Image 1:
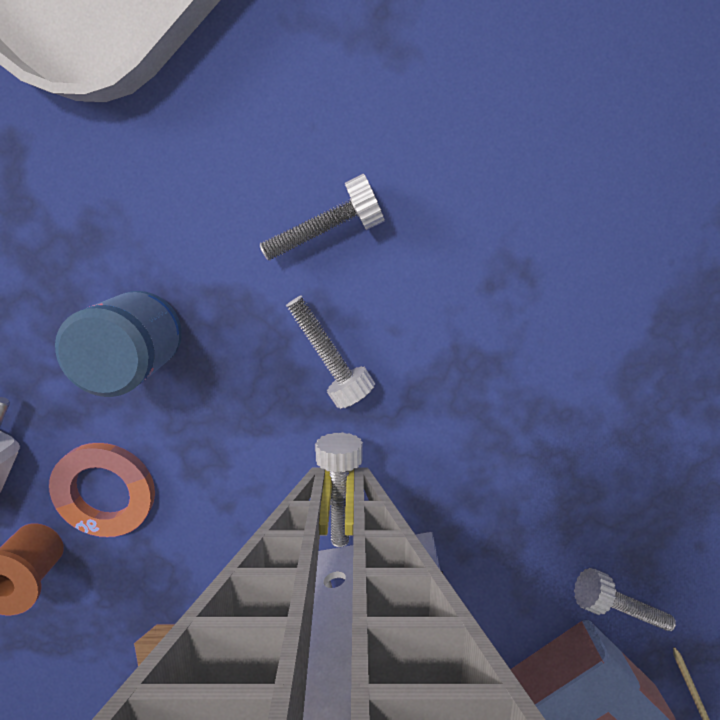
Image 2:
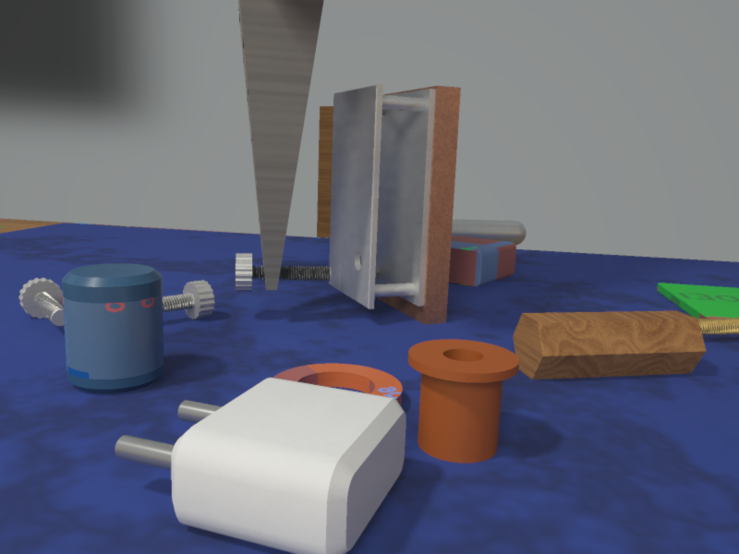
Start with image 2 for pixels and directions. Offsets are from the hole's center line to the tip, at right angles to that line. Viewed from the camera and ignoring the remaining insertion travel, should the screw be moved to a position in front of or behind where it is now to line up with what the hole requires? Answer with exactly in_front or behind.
in_front

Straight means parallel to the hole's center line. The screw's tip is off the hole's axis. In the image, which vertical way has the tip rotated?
Down

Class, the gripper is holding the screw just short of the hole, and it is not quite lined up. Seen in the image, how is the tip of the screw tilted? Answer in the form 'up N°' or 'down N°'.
down 3°

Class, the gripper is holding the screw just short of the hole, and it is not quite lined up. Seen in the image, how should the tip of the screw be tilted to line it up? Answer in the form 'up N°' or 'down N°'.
up 3°

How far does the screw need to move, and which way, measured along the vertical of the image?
5 mm toward the top

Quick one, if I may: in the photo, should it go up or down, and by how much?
Up, 5 mm

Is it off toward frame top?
No

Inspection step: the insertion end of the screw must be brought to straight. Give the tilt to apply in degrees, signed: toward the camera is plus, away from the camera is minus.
-11°
